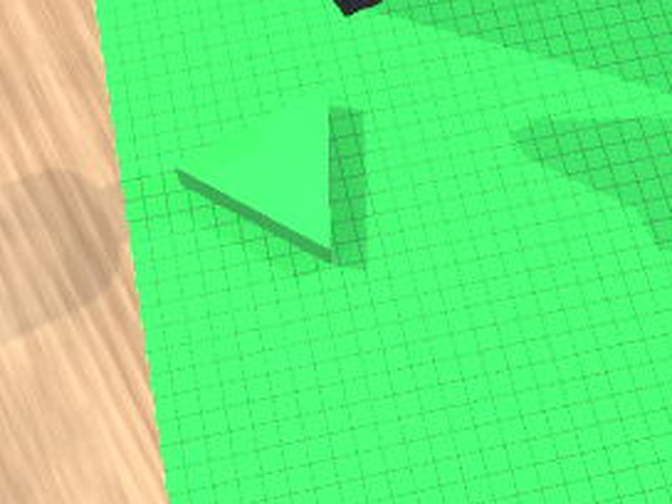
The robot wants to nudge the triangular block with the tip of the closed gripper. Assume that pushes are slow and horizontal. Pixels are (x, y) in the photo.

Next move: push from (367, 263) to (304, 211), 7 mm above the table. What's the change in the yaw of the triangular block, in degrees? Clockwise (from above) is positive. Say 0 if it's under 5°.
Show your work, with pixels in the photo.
In the photo, it goes mostly left.
The center of mass is at (278, 173). Projected to the push's height, it's at (279, 177).
The push's line passes below the center of mass.
Pushing left, below the center of mass, turns it clockwise.
Answer: 32
